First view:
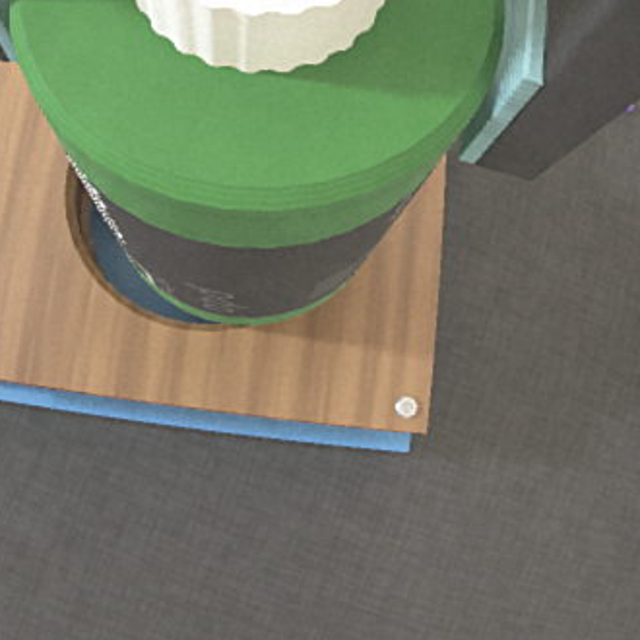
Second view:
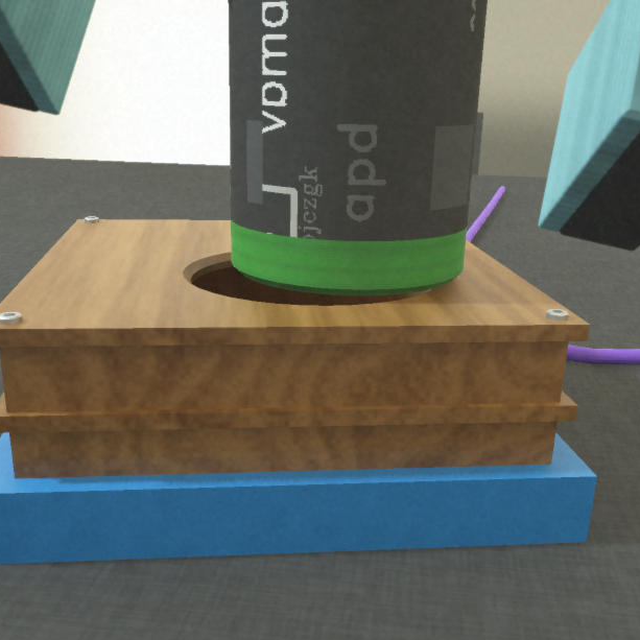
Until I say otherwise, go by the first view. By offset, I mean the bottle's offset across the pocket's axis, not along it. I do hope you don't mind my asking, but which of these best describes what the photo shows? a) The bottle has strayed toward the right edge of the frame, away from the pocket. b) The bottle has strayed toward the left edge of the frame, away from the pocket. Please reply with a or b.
a
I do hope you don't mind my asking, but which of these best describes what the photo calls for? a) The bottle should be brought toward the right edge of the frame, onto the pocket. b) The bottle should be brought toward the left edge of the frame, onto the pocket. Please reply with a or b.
b
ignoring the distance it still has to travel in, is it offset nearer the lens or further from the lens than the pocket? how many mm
nearer the lens, 3.1 mm
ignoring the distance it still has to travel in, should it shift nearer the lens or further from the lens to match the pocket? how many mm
further from the lens, 3.1 mm
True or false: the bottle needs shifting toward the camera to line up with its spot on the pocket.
False
